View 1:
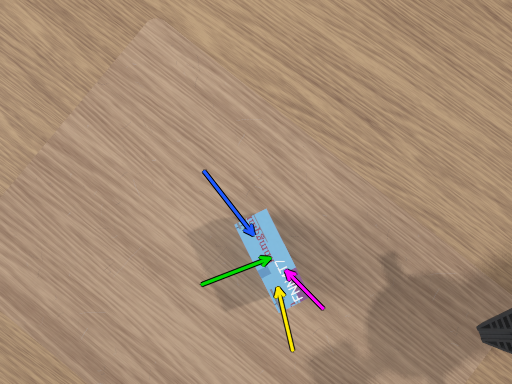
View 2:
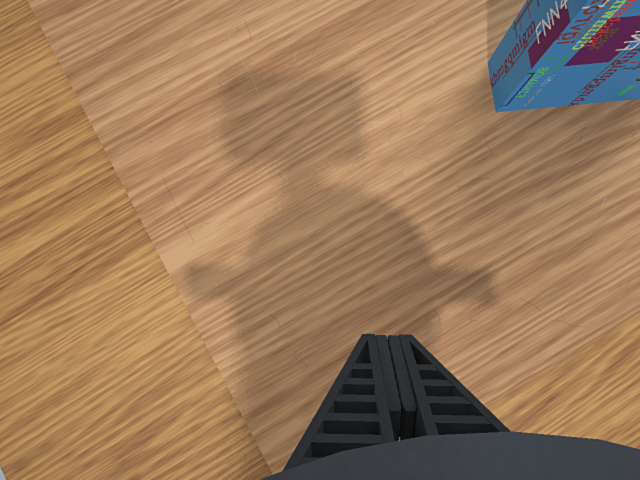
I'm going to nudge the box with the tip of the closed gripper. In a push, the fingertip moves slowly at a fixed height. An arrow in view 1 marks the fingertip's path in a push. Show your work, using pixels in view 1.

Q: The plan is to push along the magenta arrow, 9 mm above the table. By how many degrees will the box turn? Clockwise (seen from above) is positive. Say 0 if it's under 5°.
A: Center of mass: (270, 256)
Path: (322, 308) to (286, 271)
The line of the push goes through the center of mass.
That leaves almost no lever to turn it.
Answer: 0
